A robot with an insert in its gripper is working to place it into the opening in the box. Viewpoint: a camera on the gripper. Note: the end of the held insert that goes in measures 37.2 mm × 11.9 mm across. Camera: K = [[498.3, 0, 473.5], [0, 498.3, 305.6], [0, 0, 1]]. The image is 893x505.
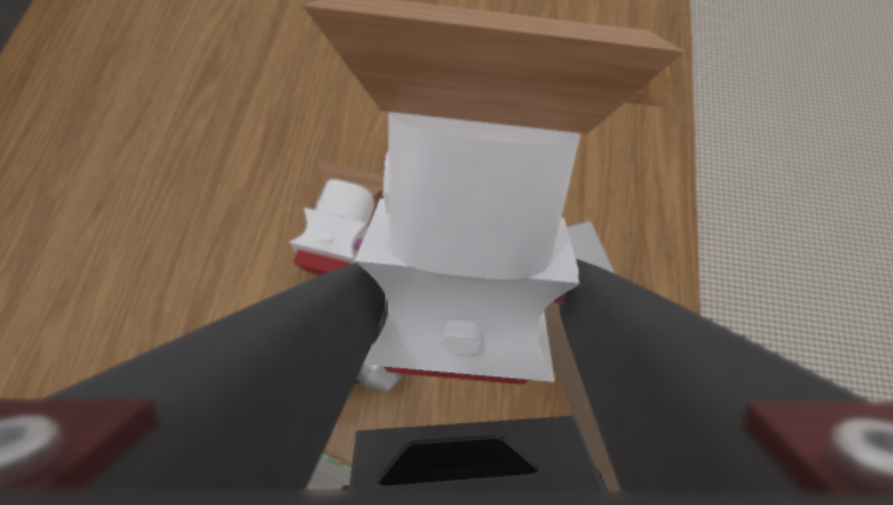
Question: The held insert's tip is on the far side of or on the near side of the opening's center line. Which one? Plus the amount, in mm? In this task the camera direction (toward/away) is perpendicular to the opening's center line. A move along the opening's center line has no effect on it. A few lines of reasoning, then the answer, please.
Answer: Tip at [457, 363], opening at [457, 457]
Gap along the axis ≈ 17.5 mm
Pushed straight in, it lands at [457, 413]
Its miss has a component of 43.5 px to the far side
Scale that way ≈ 2.74 px/mm
Offset = 43.5 / 2.74 = 15.9 mm
=> 15.9 mm to the far side

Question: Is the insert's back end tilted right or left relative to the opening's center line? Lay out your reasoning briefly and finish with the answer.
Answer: Tip at [457, 363]
50 mm back along its center line: [477, 182]
If it were straight, that would be at [456, 172]
The difference has a component of 20.2 px right
At about 4.84 px/mm, that's 20.2 / 4.84 = 4.2 mm
Its back end leans asin(4.2 / 50) = 5° that way, so its tip points left
=> right

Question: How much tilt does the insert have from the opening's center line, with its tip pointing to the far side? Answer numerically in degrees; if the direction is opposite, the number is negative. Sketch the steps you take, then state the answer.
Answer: If it were straight, the insert would be seen about 53° from end-on
It's seen about 47° from end-on
Its back end leans 53 - 47 = 6° to the near side, so its tip points to the far side
=> 6

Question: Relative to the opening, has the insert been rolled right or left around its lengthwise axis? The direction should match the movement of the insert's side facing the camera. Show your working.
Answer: Across its tip, its midline runs from [391, 357] to [522, 369]
Matched to the opening, that would run from [390, 363] to [521, 363]
So it's rolled about 7° left
=> left
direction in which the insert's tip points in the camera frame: [-0.10, 0.80, 0.59]
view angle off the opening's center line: 43°
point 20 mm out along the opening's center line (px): [457, 396]
